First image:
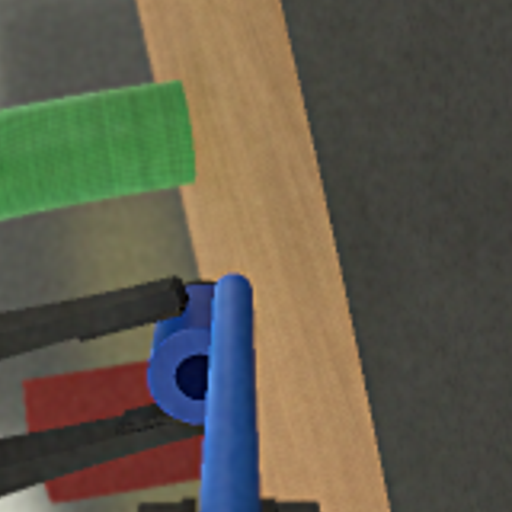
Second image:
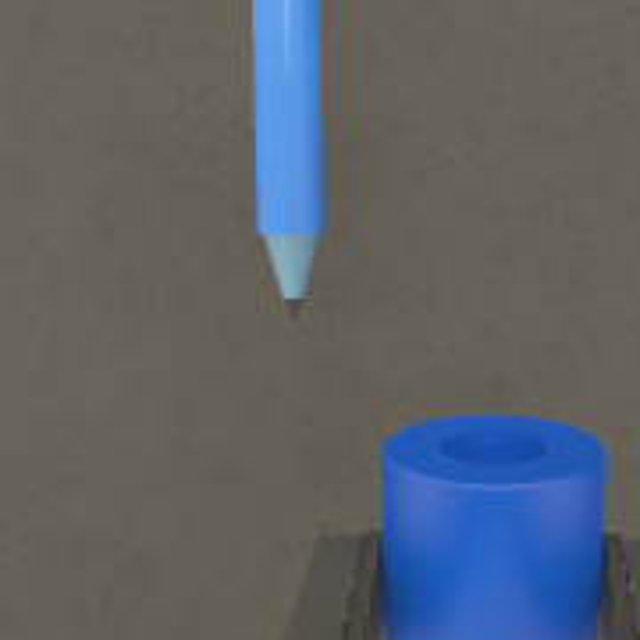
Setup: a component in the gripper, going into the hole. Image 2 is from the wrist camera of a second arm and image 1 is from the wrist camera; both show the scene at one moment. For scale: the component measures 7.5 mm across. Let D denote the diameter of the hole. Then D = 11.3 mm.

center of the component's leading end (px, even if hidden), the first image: (233, 275)
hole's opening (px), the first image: (200, 377)
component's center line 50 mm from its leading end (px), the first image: (232, 372)
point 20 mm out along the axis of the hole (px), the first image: (198, 417)
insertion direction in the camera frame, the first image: [0.00, -0.33, 0.94]
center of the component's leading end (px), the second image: (294, 319)
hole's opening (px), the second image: (493, 446)
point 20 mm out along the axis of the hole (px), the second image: (496, 257)
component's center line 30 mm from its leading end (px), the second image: (286, 60)
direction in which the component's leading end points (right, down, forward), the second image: [0.00, 0.98, 0.19]
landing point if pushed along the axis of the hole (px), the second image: (296, 400)
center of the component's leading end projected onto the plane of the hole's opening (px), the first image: (233, 260)
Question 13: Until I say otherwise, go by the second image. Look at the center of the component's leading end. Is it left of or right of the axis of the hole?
left
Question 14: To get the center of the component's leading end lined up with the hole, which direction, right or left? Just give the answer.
right
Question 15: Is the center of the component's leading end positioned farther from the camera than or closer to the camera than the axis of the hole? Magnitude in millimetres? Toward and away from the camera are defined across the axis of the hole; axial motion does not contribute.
farther, 18 mm
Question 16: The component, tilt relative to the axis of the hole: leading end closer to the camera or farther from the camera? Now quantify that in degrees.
0°
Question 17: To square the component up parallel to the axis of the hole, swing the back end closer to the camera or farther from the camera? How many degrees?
0°
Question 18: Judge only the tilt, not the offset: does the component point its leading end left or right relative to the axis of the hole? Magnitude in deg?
right, 1°
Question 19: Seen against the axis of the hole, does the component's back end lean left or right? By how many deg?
left, 1°
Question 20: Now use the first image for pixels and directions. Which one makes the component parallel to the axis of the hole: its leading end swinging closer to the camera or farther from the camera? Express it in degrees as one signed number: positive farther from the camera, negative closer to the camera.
-1
